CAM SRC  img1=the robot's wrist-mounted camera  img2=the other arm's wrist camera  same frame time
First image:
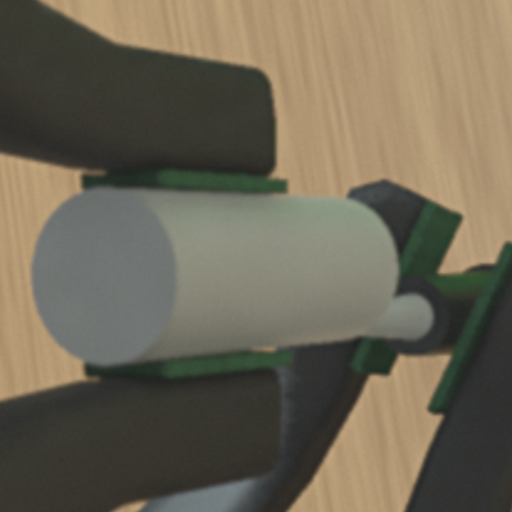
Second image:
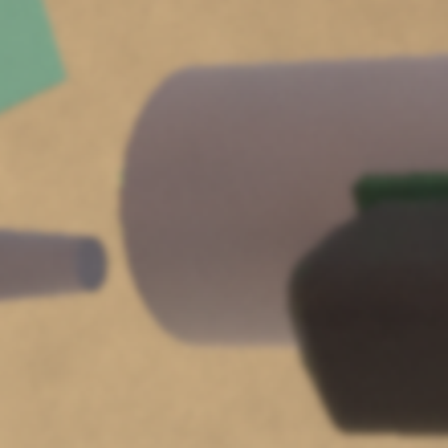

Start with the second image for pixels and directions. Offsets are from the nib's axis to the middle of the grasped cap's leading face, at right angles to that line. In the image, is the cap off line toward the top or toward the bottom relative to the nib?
Toward the top
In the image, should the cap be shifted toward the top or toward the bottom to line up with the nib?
Toward the bottom
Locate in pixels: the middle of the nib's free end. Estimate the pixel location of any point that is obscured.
(92, 264)
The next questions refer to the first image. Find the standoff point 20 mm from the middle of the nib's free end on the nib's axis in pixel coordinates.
(213, 331)
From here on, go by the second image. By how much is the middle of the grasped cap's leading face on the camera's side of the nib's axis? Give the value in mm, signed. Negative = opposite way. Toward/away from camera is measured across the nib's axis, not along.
-3
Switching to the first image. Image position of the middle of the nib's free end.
(357, 320)
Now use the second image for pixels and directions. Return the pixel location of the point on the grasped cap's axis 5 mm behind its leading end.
(307, 204)
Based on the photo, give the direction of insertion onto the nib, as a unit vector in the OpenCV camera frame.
[-0.86, 0.02, 0.51]
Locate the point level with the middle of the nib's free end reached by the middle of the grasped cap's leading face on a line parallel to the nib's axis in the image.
(143, 207)
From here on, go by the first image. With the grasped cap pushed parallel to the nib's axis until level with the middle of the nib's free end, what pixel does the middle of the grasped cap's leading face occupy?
(351, 268)
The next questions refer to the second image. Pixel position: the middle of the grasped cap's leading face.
(195, 206)
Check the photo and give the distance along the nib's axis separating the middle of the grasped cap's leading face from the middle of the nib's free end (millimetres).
2
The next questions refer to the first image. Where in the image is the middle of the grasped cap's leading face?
(335, 268)
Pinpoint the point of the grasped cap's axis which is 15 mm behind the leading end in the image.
(228, 272)
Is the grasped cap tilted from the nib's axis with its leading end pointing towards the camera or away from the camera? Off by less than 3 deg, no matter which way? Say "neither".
neither
